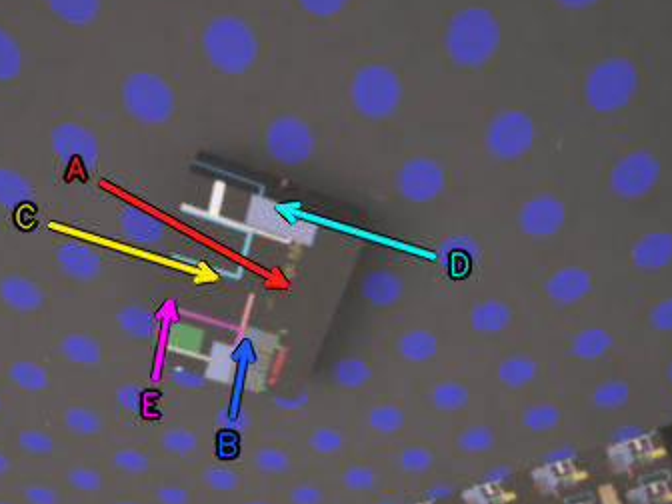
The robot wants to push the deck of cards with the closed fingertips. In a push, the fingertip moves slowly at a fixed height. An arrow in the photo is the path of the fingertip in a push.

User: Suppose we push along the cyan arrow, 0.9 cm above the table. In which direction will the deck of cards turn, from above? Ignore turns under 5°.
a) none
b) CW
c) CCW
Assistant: c
